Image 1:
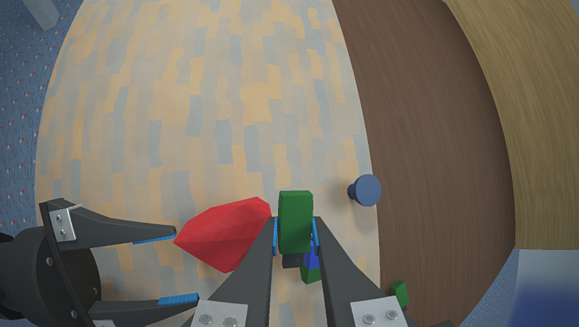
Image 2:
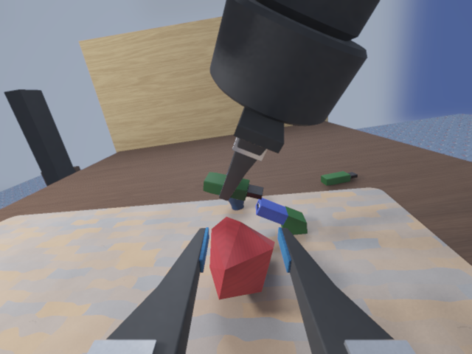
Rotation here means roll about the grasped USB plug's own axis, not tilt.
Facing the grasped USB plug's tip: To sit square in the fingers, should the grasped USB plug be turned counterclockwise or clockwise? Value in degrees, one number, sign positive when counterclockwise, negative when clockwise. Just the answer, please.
10
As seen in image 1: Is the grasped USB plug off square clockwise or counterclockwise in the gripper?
counterclockwise
